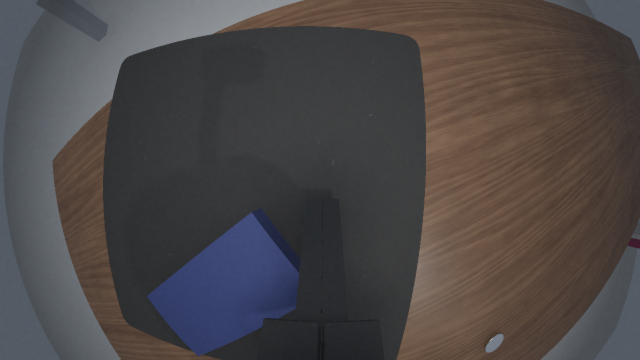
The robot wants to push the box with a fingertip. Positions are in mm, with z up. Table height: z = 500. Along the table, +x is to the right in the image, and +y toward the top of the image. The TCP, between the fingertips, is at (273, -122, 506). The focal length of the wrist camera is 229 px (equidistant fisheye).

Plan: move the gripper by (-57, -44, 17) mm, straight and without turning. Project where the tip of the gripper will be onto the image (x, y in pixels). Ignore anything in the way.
(231, 279)

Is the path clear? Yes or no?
No

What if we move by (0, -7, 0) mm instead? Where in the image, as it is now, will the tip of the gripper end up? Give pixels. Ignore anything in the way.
(322, 220)

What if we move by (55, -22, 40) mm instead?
(430, 258)
